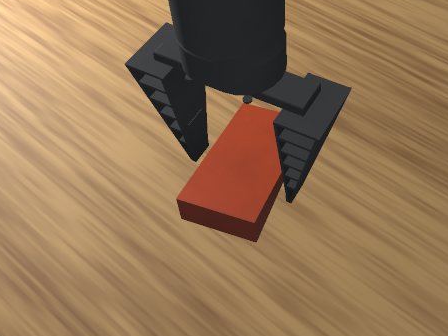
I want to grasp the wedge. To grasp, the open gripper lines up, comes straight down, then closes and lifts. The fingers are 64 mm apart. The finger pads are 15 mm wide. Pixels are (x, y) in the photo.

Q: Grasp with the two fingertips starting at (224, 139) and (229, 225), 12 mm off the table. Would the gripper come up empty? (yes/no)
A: yes
